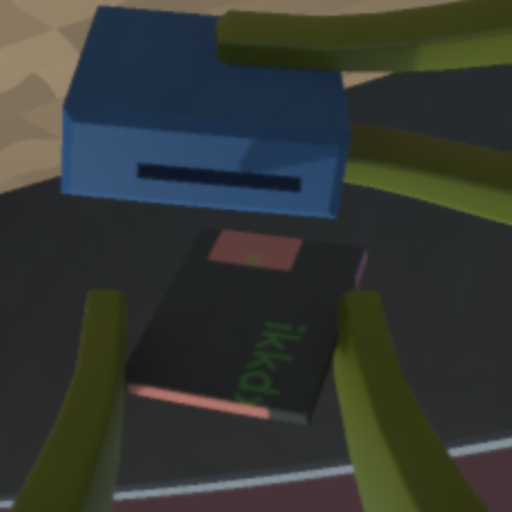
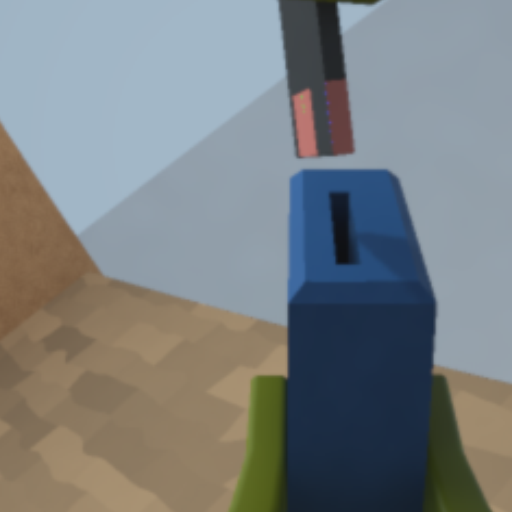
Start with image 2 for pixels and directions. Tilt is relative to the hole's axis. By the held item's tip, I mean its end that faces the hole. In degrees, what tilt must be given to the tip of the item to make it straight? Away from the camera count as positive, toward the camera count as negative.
+16°
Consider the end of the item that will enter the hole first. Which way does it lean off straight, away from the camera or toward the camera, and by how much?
Toward the camera, 16°
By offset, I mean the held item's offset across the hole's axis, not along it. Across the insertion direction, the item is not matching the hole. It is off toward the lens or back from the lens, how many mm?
Toward the lens, 9.7 mm.
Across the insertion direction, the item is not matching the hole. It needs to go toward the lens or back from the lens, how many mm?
Back from the lens, 9.7 mm.
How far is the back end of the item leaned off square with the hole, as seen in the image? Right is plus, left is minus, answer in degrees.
-7°
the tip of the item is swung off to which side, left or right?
right
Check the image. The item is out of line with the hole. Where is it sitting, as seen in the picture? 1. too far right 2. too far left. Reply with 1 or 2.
2
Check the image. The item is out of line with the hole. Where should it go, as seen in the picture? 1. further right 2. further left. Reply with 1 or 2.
1
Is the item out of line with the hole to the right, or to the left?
left
